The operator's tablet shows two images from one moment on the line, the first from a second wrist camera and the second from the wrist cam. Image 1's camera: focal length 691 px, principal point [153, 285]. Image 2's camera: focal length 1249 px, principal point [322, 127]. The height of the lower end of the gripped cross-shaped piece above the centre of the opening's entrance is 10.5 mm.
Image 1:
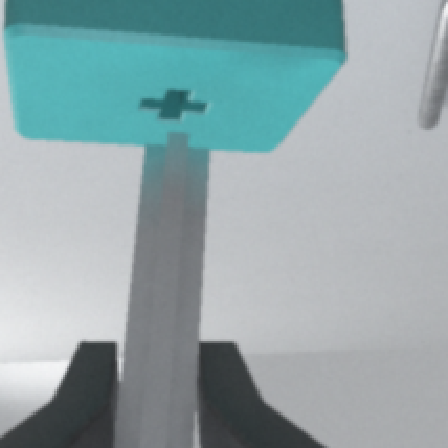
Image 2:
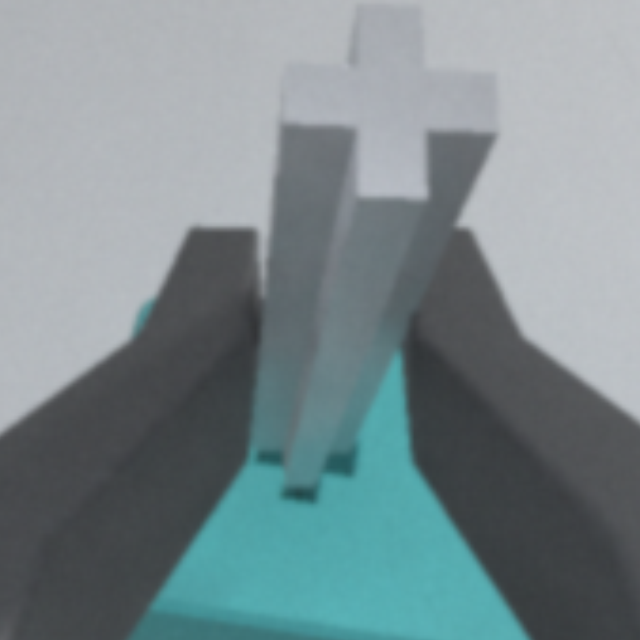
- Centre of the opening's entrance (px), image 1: [174, 106]
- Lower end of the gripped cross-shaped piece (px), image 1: [177, 152]
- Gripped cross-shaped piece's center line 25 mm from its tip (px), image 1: [167, 269]
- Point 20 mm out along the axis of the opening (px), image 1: [175, 203]
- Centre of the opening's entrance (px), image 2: [305, 452]
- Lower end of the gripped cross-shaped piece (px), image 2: [300, 435]
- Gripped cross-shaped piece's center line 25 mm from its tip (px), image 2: [313, 386]
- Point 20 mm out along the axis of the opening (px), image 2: [302, 383]
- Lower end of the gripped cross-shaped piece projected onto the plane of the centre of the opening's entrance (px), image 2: [302, 468]
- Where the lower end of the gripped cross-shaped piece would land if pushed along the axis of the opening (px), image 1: [177, 101]
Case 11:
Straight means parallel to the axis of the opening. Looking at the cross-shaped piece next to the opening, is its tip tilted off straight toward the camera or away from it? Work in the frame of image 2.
Its tip is tilted off away from the camera.
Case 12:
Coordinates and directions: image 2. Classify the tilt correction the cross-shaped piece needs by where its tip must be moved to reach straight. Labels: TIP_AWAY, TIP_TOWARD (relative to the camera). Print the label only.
TIP_TOWARD
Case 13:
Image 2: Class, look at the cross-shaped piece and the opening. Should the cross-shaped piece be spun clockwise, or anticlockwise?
clockwise
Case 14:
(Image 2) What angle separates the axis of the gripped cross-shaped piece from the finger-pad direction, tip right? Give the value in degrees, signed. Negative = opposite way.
-4.4
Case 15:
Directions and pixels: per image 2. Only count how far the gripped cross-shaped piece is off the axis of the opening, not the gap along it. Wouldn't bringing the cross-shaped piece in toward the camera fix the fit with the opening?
No
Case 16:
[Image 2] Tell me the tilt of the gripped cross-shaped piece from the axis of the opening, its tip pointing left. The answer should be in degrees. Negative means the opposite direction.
3.9
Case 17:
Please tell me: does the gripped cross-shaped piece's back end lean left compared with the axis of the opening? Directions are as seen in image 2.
No
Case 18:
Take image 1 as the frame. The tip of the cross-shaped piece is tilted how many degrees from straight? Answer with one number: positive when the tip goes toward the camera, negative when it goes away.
-12.5°
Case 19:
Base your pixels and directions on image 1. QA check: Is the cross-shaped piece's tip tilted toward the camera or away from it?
The tip is tilted 12.5° away from the camera.
